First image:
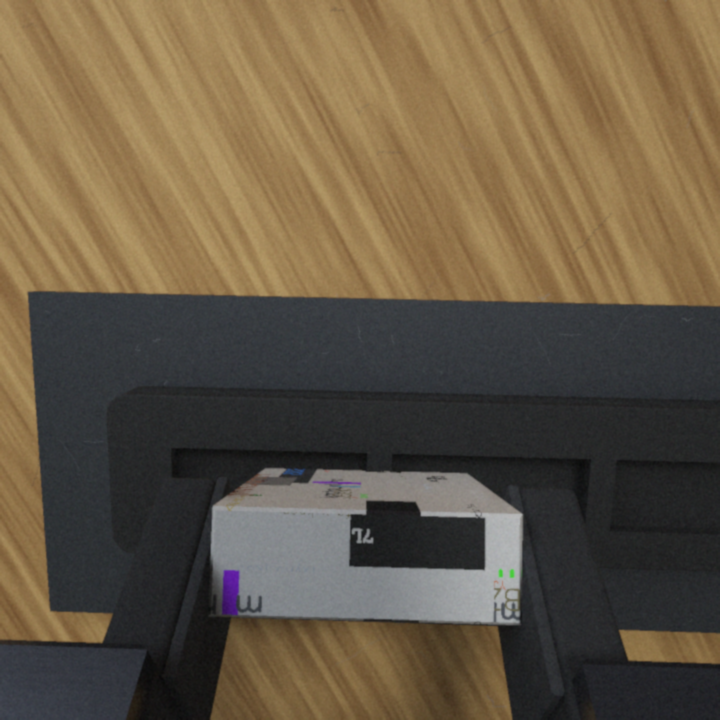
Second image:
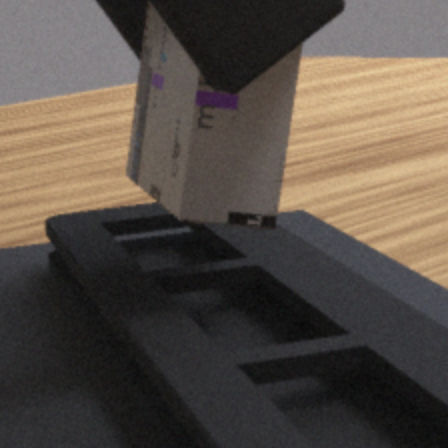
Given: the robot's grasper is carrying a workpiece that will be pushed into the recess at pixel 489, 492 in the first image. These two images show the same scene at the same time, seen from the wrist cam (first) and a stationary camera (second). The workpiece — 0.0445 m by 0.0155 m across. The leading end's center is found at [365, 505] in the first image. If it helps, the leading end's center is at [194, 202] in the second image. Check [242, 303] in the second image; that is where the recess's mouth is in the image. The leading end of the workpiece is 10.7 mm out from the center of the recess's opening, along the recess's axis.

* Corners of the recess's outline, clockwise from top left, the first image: [392, 453], [591, 459], [584, 530], [389, 524]
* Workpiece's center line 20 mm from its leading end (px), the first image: [365, 526]
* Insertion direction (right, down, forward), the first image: [0.02, -0.15, 0.99]
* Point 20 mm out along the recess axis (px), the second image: [232, 172]
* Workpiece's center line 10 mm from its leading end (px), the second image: [202, 143]
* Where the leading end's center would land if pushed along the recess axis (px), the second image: [199, 264]
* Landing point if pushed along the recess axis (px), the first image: [365, 487]
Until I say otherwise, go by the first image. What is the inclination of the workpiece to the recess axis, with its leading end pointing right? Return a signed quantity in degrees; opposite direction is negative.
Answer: -4
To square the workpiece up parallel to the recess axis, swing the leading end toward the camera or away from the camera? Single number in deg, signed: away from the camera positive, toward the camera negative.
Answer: -12
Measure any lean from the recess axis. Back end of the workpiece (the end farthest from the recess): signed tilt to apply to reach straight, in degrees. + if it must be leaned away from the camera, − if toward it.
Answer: 12°
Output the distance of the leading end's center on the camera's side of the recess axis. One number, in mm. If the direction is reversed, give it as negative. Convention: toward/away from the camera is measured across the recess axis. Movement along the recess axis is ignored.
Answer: 8.3
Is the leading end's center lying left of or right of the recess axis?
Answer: Left
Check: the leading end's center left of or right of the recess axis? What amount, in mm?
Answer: 28.3 mm left
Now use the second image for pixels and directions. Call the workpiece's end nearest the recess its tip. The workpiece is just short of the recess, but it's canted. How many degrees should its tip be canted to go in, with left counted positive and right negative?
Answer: -13°
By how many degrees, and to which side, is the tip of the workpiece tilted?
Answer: 13° to the left
